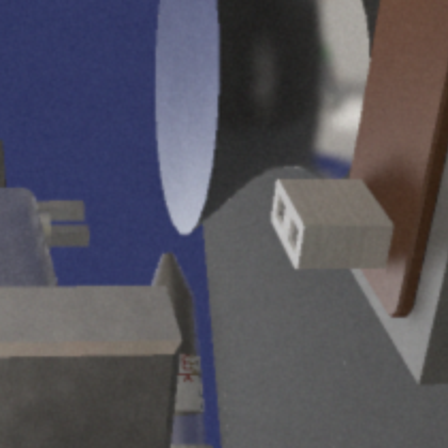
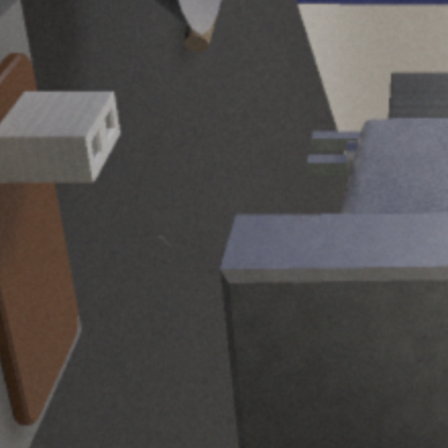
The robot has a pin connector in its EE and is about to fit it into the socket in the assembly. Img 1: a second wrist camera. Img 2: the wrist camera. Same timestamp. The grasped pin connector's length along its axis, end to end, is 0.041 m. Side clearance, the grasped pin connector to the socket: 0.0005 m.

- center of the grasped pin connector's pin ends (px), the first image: (85, 222)
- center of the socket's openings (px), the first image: (286, 222)
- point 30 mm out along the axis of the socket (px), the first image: (109, 223)
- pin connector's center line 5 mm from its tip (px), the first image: (55, 223)
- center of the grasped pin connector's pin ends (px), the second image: (310, 152)
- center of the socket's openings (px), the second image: (103, 135)
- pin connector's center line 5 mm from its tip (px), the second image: (340, 152)
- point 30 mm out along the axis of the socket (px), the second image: (285, 133)
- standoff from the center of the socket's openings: 34.4 mm
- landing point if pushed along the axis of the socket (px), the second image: (100, 154)
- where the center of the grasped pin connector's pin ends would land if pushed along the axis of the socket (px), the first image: (293, 222)
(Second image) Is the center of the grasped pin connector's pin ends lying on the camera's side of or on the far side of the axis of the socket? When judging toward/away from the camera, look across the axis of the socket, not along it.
camera's side
